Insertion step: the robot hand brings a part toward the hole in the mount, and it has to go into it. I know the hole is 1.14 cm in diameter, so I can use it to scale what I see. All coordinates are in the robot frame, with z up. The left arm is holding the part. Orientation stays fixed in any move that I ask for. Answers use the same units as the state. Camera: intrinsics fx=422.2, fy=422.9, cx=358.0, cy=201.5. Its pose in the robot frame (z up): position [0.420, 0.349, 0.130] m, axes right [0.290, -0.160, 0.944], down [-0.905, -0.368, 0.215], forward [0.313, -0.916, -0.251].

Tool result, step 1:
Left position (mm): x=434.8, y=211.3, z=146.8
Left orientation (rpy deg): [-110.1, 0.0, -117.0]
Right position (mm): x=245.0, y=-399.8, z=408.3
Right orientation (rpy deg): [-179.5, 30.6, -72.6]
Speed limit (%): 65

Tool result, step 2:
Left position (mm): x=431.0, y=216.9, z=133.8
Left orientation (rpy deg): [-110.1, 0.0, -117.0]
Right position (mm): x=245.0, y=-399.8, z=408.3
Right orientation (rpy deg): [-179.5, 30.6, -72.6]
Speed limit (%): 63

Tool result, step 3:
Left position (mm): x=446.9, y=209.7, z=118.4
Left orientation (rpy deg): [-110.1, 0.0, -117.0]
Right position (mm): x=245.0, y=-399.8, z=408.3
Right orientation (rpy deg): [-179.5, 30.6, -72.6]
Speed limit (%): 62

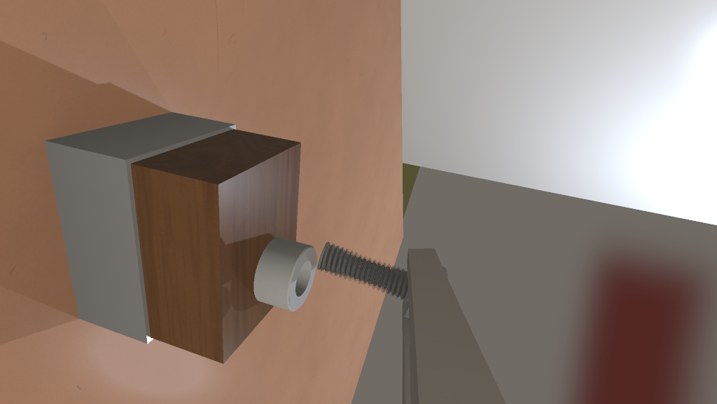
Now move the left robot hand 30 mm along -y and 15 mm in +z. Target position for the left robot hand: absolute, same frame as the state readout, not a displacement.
x=446.9, y=179.7, z=133.4
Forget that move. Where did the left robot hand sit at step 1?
x=434.8, y=211.3, z=146.8
